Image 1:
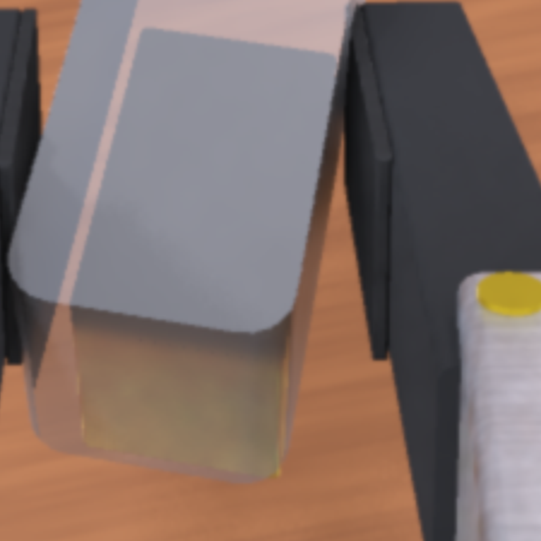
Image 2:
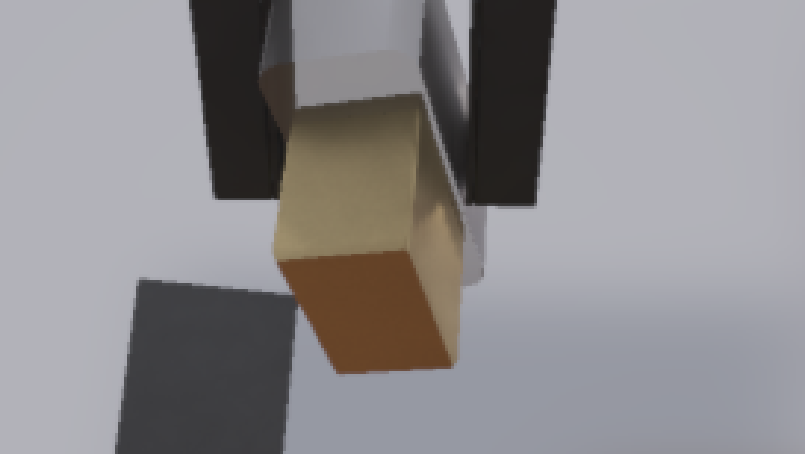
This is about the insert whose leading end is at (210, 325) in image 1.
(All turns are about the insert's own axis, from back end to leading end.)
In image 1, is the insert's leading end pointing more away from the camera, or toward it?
Away

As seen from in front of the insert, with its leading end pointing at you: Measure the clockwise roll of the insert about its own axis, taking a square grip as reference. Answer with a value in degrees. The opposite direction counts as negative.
-12

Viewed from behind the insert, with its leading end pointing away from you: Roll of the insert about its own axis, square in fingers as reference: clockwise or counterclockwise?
Clockwise
